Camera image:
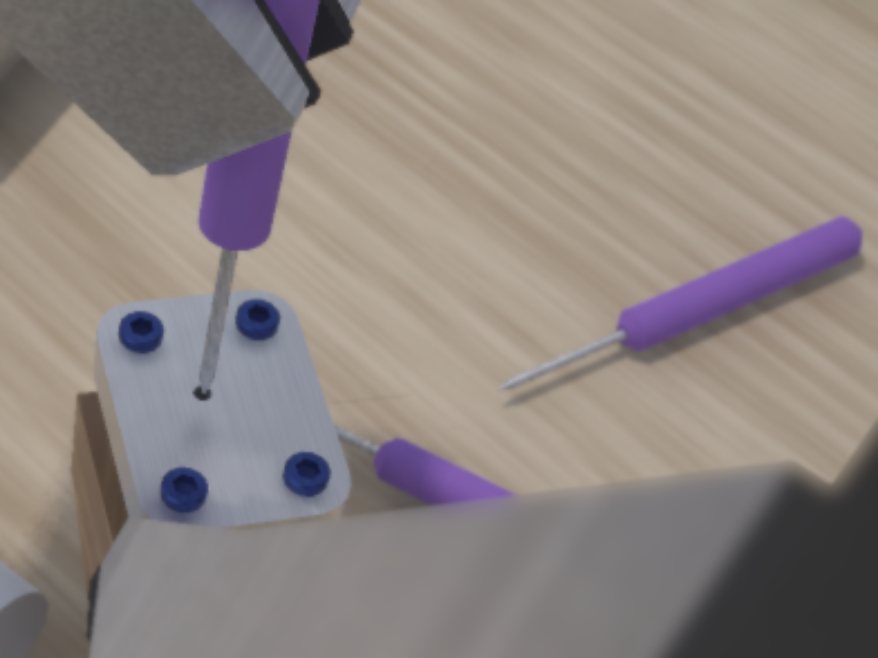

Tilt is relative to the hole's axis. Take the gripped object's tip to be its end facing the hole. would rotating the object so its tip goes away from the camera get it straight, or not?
yes
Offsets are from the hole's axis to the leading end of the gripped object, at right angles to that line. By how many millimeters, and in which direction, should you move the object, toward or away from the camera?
2 mm away from the camera
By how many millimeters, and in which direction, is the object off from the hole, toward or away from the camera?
2 mm toward the camera
